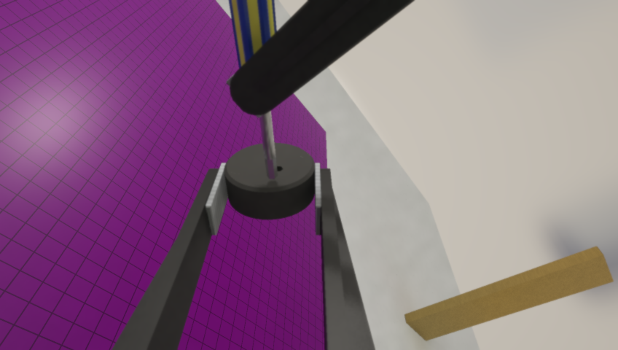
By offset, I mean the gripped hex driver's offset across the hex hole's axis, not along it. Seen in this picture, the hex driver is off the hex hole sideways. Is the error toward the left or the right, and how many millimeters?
Toward the left, 2.5 mm

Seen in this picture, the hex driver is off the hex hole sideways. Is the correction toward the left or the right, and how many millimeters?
Toward the right, 2.5 mm

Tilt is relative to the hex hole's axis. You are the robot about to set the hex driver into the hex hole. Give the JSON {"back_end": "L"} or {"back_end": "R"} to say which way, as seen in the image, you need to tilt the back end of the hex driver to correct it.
{"back_end": "R"}

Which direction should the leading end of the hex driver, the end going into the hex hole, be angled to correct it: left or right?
left

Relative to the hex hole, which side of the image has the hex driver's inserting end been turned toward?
Right

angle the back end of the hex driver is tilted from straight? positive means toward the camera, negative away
+4°

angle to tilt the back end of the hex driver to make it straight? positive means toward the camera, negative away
-4°

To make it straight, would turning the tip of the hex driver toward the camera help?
Yes

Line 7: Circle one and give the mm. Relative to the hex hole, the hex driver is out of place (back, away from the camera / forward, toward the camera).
Forward, toward the camera, 9.9 mm
